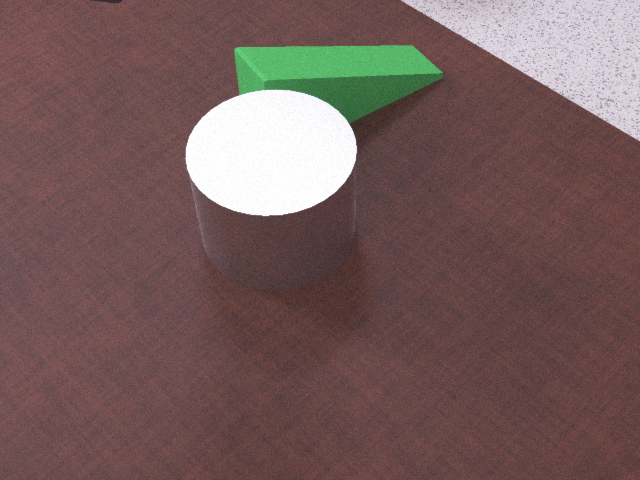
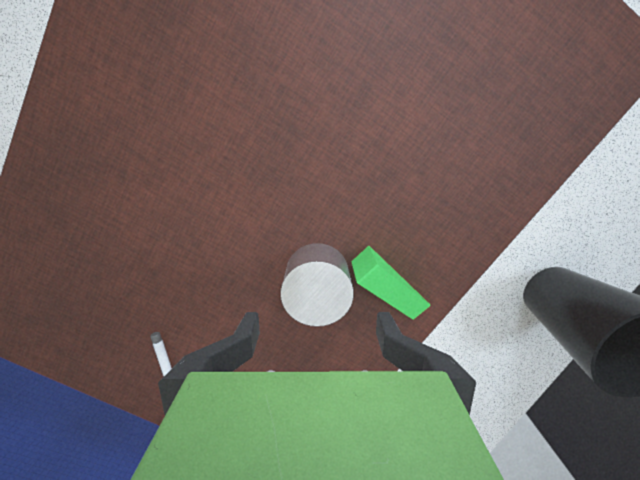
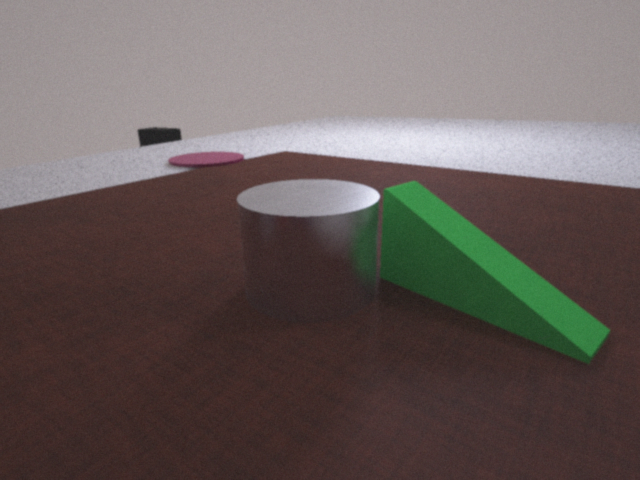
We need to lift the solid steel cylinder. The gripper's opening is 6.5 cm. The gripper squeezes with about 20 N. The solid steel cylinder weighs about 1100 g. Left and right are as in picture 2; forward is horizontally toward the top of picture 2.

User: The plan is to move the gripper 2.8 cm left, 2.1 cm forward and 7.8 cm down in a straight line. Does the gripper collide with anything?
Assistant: No
